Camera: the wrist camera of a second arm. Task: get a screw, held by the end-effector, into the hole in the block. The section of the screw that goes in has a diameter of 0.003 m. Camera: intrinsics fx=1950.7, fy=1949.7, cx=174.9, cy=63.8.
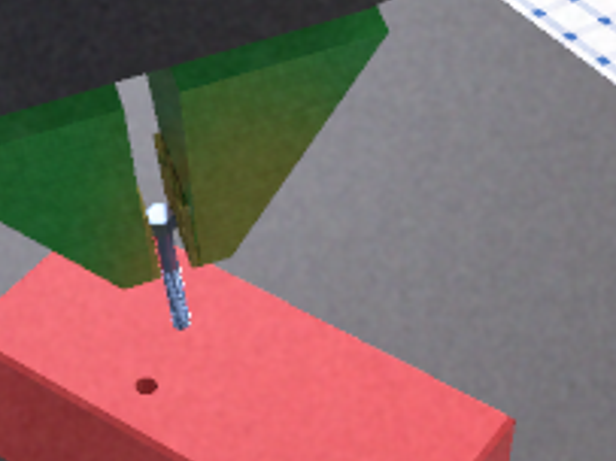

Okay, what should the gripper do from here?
Swing the screw's upper end 8° right, pivoting on its tip. Move the screw 6.1 mm left and 2.4 mm away from the camera. Then push it straight in.
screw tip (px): (181, 324)
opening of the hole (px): (145, 385)
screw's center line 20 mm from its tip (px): (163, 235)
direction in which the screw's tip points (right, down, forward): [0.15, 0.78, 0.61]
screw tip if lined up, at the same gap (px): (144, 313)
